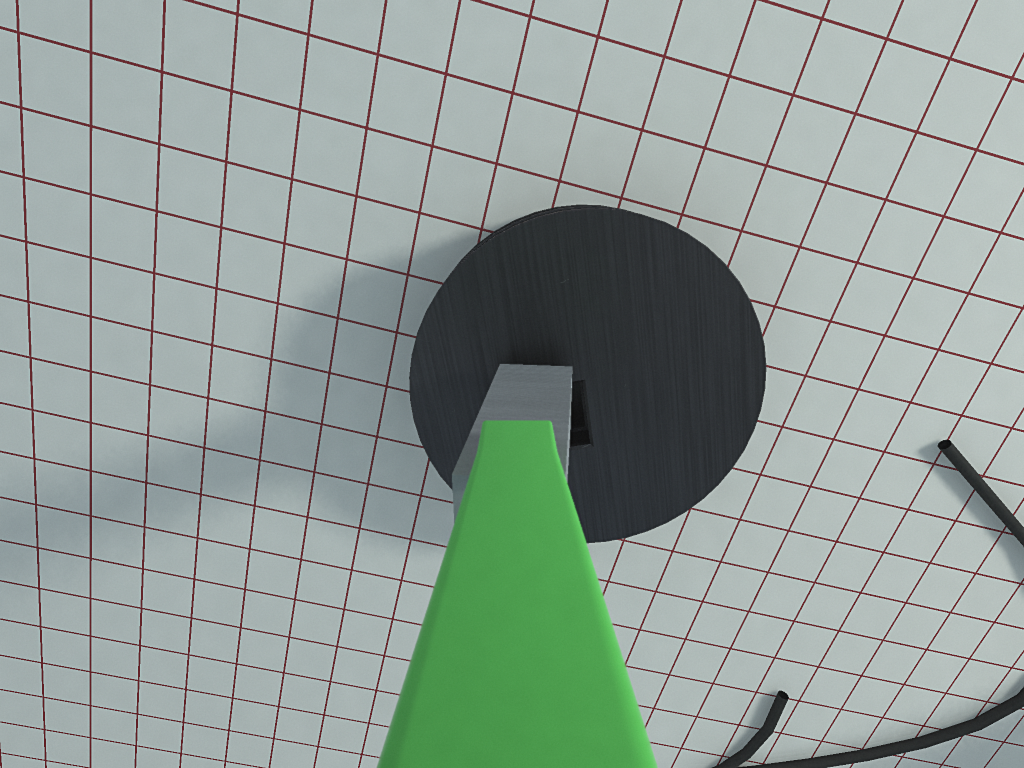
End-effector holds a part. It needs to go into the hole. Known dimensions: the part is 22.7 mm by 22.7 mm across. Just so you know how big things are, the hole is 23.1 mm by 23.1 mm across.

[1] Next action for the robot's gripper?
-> Swing the part's tail end 7° to the right, pivoting on its tip. Turn it 9° anticlockwise, as seen from its tail end. Move the part 4.8 mm to the right and 11.4 mm away from the viewer. Then push it straight in.
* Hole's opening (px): (552, 419)
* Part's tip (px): (535, 398)
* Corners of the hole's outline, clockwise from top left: (513, 393), (582, 382), (590, 445), (524, 454)
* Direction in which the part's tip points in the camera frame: [0.11, -0.35, 0.93]
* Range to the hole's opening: 19.0 cm

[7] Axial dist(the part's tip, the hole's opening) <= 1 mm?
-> No
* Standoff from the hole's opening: 7.7 mm
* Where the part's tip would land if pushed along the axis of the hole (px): (534, 390)
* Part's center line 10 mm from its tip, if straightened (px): (536, 410)
